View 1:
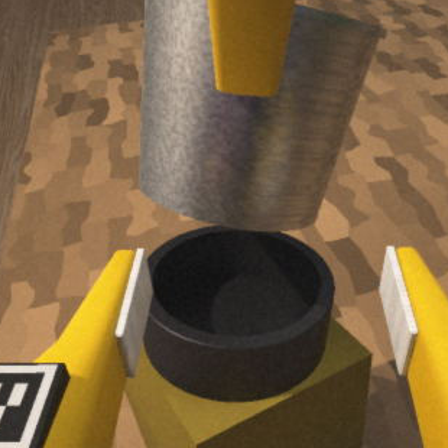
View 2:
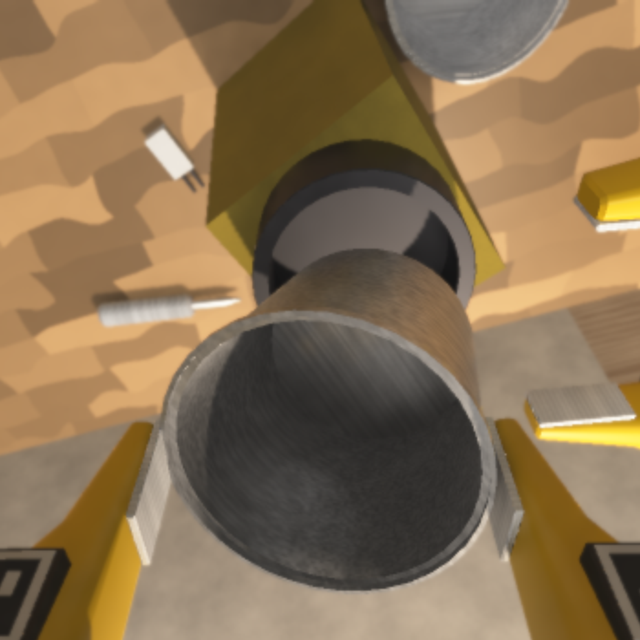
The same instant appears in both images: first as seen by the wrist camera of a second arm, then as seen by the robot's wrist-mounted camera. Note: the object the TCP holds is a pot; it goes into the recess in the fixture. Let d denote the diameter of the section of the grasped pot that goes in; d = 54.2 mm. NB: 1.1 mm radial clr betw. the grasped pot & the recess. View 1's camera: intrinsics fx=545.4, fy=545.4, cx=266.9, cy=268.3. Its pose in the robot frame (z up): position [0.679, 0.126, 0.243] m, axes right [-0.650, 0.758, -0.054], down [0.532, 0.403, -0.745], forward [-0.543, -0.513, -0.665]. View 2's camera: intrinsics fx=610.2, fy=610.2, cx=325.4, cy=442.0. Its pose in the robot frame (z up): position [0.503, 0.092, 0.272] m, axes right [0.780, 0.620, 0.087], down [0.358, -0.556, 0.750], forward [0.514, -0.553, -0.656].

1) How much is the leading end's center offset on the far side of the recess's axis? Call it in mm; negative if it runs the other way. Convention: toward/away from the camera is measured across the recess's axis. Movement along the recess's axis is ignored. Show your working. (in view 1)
View 1: leading end at (229, 196), recess at (237, 277)
View 2: leading end at (368, 352), recess at (363, 284)
Let g be the gap along the axis, d the offset away from view 1's camera, and s the offset to the right in view 1
s ≈ -3.1 mm
In view 1 it looks 24.3 mm out along the axis: 0.78 g + 0.62 d + 0.01 s = 24.3
In view 2 it looks -0.7 mm across the axis (right is positive): -1.0 d + 0.06 s = -0.7
Solving: g = 30.8 mm, d = 0.5 mm
So: 0.5
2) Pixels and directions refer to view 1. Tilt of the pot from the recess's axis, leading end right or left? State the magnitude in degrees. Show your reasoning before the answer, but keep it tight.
Leading end at (229, 196)
20 mm back along its center line: (242, 130)
If it were straight, that would be at (230, 134)
The difference has a component of 11.4 px right
At about 3.52 px/mm, that's 11.4 / 3.52 = 3.2 mm
Its tail end leans asin(3.2 / 20) = 9° that way, so its leading end points left
So: Left, 9 deg
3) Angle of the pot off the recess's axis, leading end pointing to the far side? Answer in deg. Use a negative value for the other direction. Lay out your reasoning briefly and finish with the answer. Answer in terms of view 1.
If it were straight, the pot would be seen about 60° from end-on
It's seen about 73° from end-on
Its tail end leans 73 - 60 = 13° to the far side, so its leading end points to the near side
So: -13
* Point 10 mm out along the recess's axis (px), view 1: (238, 253)
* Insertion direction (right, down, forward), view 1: [-0.06, 0.79, 0.61]
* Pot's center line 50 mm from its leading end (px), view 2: (324, 461)
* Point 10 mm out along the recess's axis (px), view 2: (365, 301)
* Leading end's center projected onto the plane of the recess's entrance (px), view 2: (362, 293)
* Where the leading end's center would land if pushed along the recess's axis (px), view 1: (228, 276)
